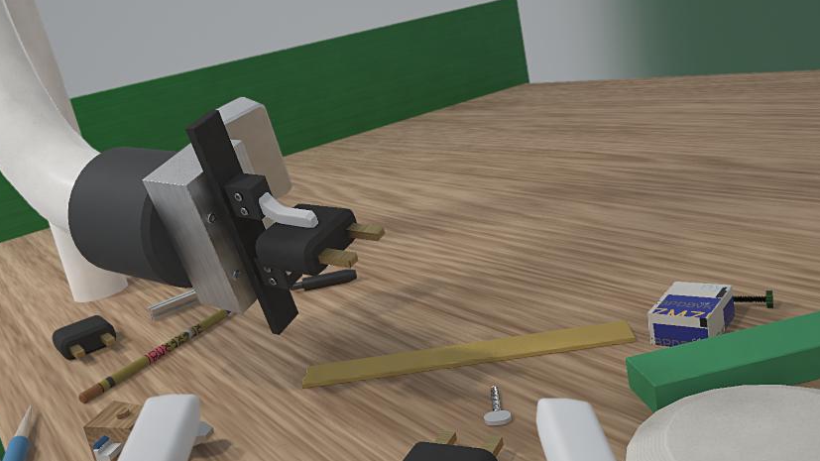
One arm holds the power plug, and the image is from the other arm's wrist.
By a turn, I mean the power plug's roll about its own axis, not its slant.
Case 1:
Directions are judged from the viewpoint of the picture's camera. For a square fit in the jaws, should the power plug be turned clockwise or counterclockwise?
counterclockwise
